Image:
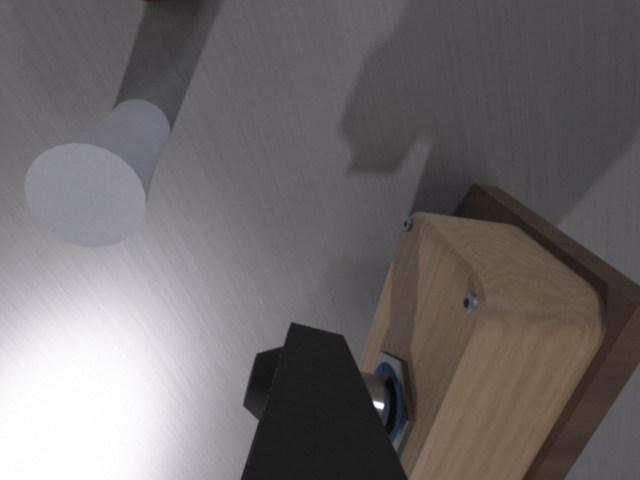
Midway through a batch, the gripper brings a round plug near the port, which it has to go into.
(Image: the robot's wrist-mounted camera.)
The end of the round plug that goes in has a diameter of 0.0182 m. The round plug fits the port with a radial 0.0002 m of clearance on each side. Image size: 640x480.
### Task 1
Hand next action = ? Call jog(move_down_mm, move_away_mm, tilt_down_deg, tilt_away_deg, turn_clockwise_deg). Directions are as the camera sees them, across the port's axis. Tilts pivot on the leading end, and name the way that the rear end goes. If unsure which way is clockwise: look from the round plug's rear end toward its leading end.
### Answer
jog(-1.9, 4.1, 11, -4, 0)
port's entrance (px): (384, 403)
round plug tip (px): (381, 409)
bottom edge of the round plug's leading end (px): (377, 433)
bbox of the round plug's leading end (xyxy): [373, 387, 389, 433]
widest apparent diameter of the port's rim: 66 px
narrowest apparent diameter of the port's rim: 24 px
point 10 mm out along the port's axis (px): (352, 402)
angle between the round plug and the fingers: 90 degrees
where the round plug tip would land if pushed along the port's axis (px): (390, 410)
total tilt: 11 degrees
